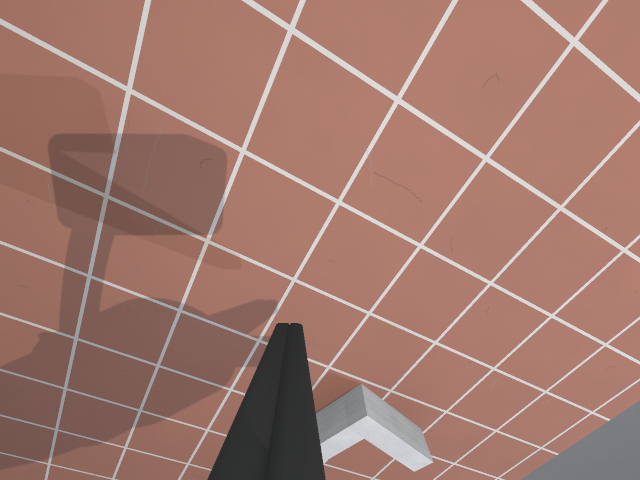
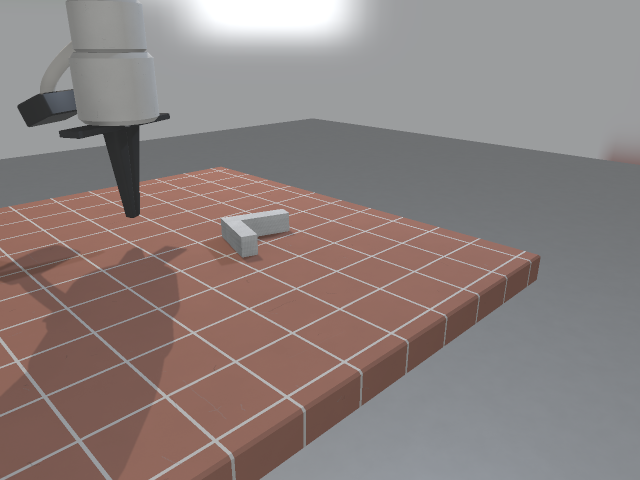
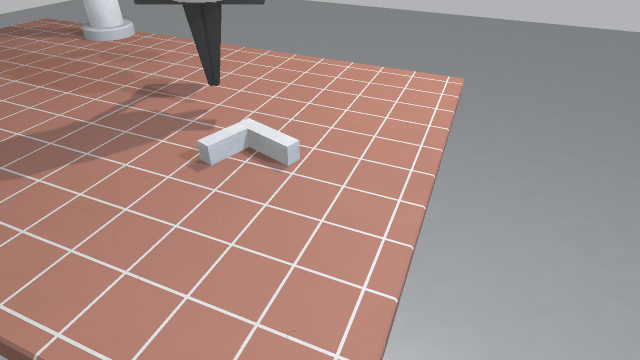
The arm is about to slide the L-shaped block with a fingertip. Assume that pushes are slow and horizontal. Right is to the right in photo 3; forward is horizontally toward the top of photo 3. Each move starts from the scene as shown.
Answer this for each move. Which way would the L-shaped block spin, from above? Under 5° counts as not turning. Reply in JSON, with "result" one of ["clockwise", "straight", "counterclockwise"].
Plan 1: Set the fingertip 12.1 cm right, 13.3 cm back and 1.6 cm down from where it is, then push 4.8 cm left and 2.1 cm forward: {"result": "straight"}
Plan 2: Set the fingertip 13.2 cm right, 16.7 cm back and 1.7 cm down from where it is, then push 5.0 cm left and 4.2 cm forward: {"result": "straight"}
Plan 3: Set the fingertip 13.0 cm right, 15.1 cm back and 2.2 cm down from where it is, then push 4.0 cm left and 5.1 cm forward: {"result": "counterclockwise"}
